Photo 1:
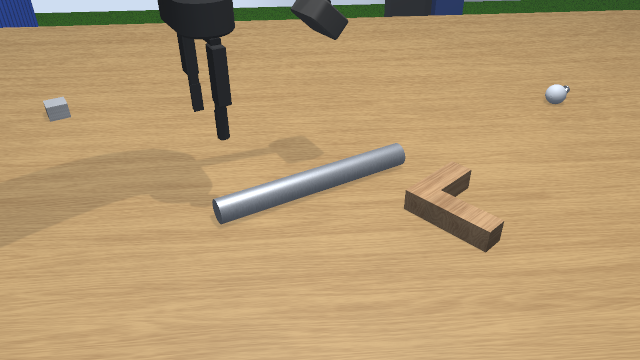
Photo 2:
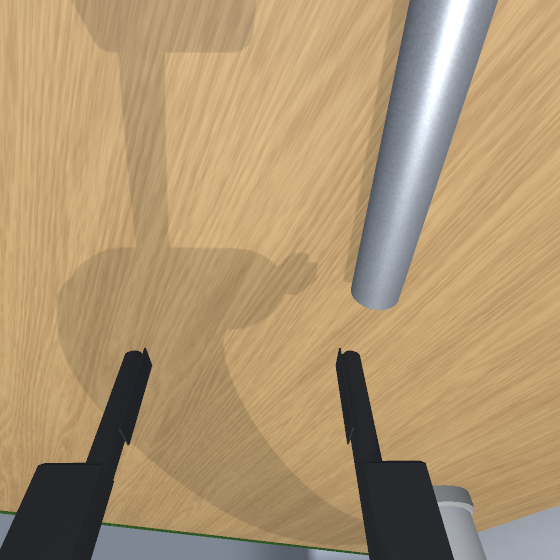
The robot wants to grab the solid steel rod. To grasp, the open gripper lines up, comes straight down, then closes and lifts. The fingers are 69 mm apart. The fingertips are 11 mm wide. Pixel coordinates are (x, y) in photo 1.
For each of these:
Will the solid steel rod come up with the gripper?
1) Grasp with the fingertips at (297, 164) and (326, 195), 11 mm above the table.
Yes
